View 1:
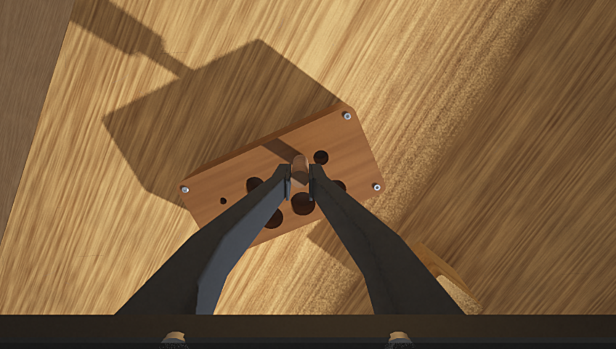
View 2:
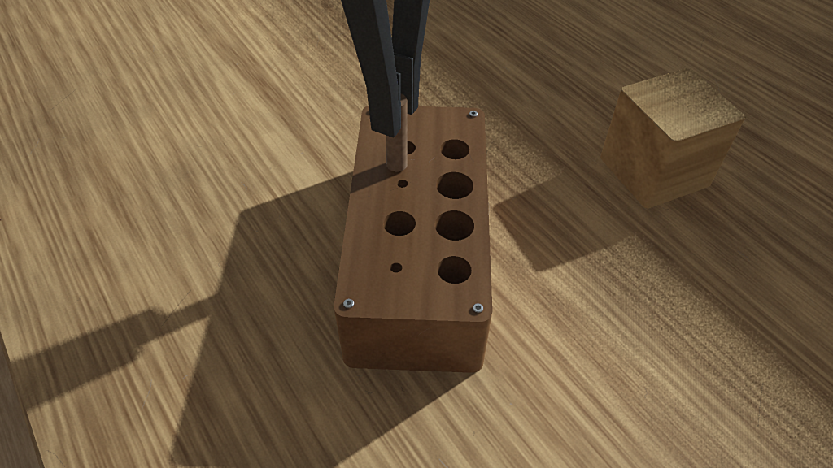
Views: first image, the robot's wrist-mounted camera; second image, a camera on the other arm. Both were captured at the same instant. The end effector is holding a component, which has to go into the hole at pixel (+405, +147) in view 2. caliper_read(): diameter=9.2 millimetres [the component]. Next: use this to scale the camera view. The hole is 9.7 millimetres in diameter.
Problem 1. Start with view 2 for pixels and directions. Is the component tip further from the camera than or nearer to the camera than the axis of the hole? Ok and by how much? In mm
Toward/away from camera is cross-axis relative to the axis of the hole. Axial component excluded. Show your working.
View 2: tip at (396, 164), hole at (405, 147)
View 1: tip at (300, 162), hole at (321, 157)
Let g be the gap along the axis, d the offset away from view 2's camera, and s the offset to the right in view 2
s ≈ -3.9 mm
In view 2 it looks -7.4 mm out along the axis: 0.73 g + 0.68 d + 0.01 s = -7.4
In view 1 it looks -12.8 mm across the axis (right is positive): 0.94 d + 0.34 s = -12.8
Solving: g = 1.3 mm, d = -12.2 mm
So: Nearer, 12.2 mm
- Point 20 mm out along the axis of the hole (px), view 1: (322, 166)
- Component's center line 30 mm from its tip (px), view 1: (299, 175)
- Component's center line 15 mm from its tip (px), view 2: (396, 139)
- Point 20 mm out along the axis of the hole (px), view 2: (404, 114)
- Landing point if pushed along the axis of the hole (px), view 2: (396, 166)
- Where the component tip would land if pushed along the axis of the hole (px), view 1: (300, 161)
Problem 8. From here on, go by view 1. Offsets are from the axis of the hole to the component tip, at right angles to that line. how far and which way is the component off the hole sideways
12.5 mm left
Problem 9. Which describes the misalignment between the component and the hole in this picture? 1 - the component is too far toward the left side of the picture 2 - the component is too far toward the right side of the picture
1
